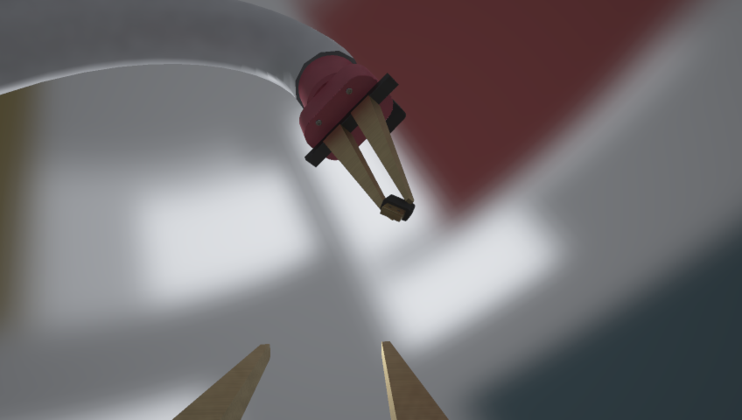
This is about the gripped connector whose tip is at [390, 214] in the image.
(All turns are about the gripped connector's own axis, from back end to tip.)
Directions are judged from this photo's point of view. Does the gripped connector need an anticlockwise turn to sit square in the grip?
No

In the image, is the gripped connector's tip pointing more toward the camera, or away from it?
Toward

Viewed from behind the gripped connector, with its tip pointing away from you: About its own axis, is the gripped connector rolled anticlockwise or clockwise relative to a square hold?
Clockwise
